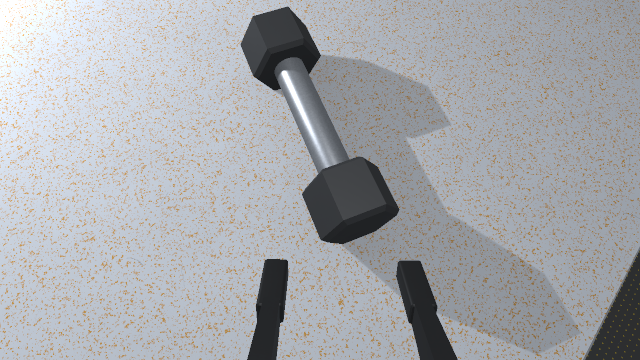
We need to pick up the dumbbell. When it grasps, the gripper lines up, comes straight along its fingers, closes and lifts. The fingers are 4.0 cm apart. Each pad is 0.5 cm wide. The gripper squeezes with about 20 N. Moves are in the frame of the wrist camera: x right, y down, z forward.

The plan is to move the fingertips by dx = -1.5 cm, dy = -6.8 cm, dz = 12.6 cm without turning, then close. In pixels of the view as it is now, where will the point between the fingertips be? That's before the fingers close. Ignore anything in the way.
(309, 127)

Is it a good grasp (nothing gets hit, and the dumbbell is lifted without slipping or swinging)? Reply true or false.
false
